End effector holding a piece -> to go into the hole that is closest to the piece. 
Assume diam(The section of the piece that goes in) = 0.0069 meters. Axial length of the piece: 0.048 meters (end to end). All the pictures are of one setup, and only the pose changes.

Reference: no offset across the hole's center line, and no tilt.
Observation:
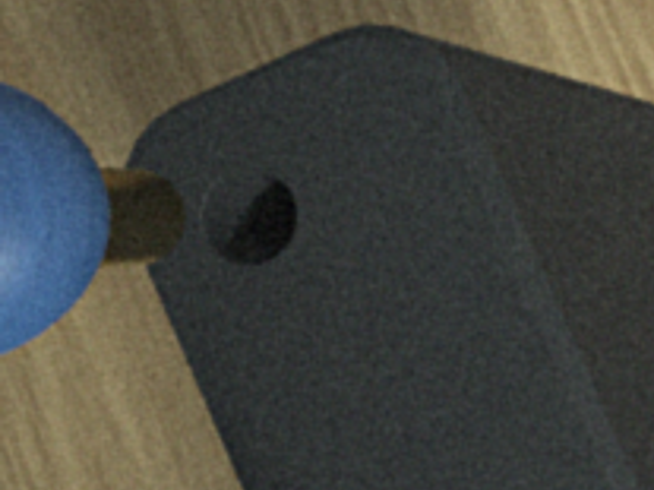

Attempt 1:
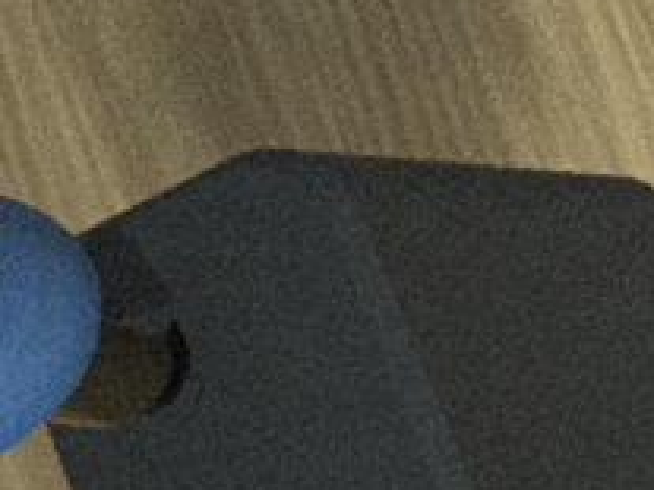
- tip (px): (123, 377)
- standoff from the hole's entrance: 5 mm

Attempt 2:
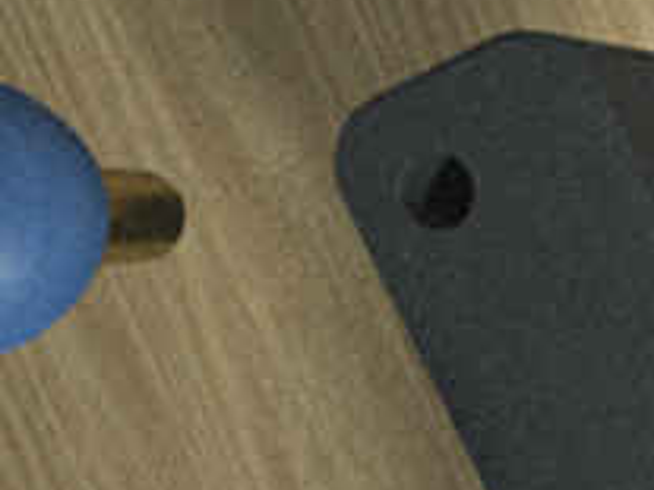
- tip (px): (140, 217)
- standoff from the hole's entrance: 26 mm

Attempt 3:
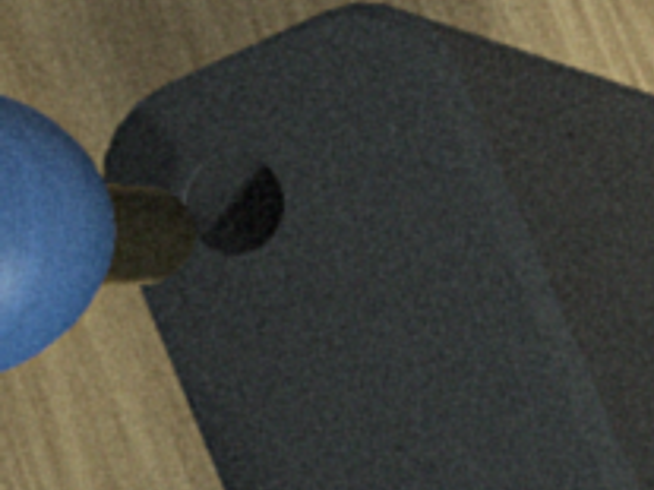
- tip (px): (152, 235)
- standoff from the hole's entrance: 5 mm

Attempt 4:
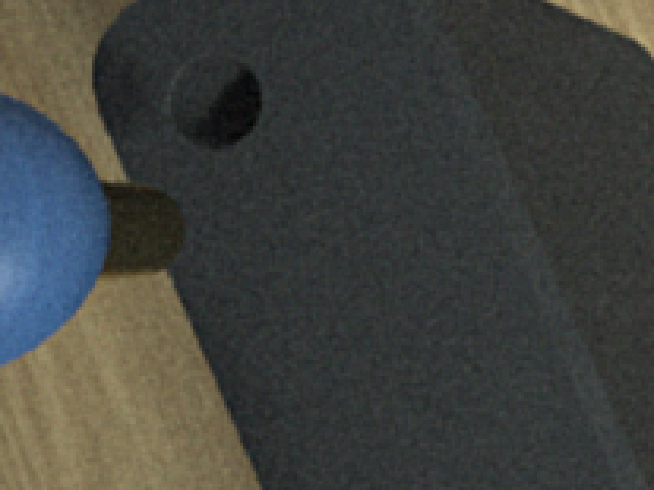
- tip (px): (140, 231)
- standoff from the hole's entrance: 11 mm

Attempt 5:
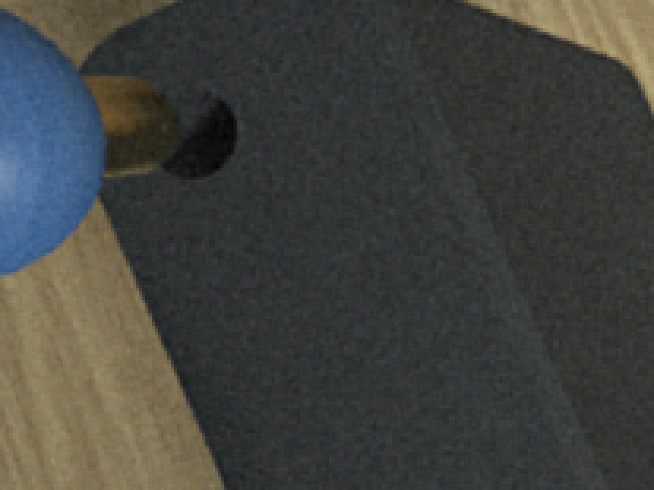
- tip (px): (133, 124)
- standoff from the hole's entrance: 12 mm

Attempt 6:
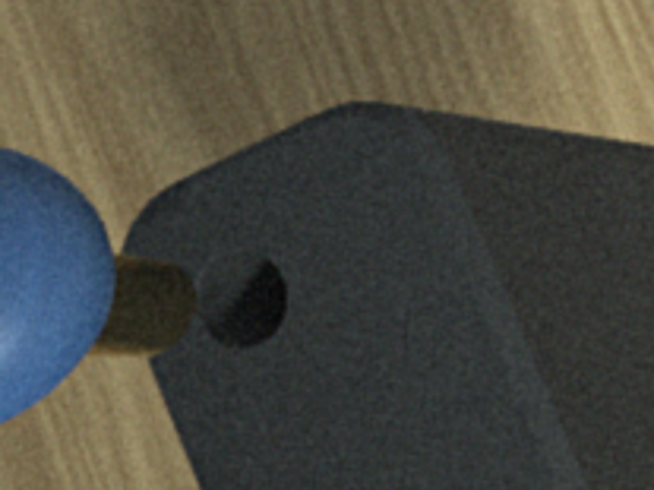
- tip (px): (153, 308)
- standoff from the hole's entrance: 8 mm

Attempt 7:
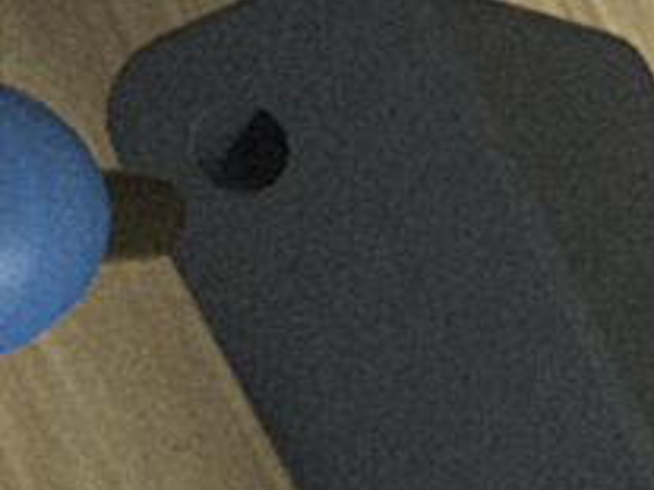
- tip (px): (140, 217)
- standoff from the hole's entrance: 12 mm
